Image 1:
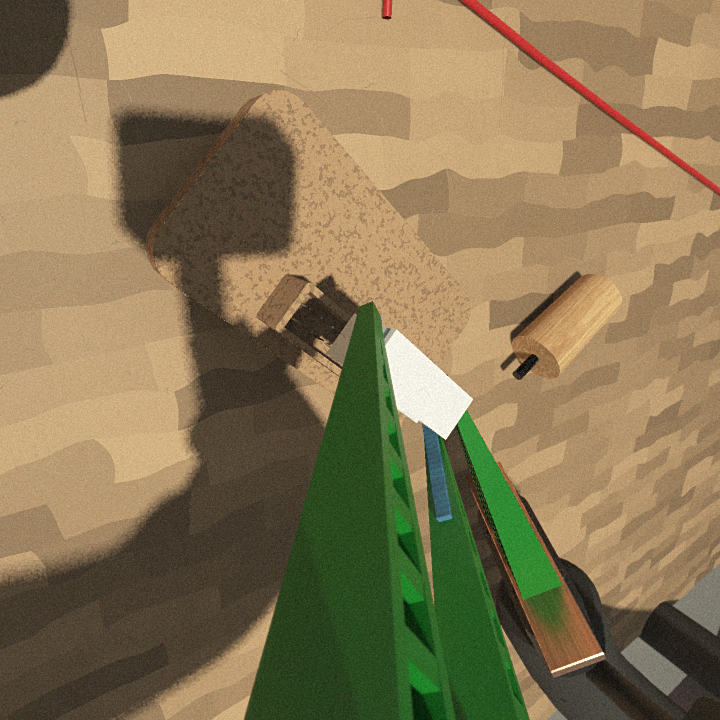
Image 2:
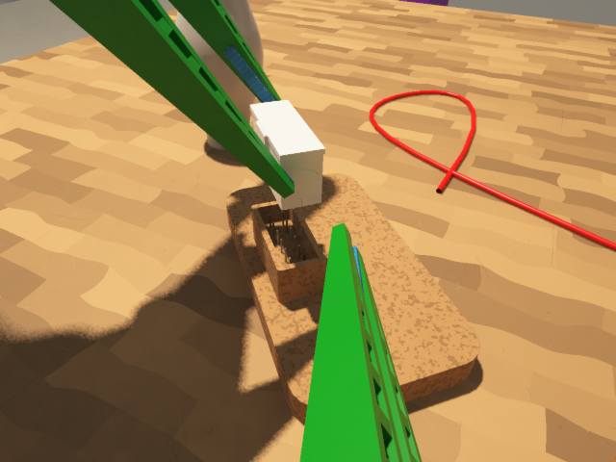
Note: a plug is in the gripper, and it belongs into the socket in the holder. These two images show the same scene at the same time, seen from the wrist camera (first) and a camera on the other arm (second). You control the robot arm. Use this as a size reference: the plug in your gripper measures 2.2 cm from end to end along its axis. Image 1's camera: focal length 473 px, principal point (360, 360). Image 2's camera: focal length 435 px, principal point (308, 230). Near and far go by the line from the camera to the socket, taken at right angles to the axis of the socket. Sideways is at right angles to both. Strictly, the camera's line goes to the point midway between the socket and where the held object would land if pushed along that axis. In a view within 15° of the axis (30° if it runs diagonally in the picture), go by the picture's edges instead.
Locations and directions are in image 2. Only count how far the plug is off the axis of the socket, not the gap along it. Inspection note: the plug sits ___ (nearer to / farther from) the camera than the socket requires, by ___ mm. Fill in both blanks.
Nearer to, 1.6 mm
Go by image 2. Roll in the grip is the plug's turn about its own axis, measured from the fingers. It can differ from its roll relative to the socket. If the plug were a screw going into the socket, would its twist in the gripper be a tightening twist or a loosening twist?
It would be a loosening twist of 17 degrees.
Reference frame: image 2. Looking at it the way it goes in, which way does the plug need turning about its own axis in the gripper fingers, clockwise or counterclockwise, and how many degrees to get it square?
17° clockwise
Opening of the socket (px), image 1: (335, 339)
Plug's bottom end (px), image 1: (379, 365)
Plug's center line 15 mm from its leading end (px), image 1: (408, 381)
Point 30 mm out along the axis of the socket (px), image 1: (382, 365)
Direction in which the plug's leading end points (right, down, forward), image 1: [-0.53, -0.30, 0.79]
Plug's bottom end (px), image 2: (285, 178)
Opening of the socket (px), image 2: (285, 230)
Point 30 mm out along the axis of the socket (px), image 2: (284, 169)
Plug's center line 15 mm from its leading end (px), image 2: (284, 142)
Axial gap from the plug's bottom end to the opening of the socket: 26.9 mm
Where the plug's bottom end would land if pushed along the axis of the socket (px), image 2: (286, 233)
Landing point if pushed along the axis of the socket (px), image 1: (337, 342)
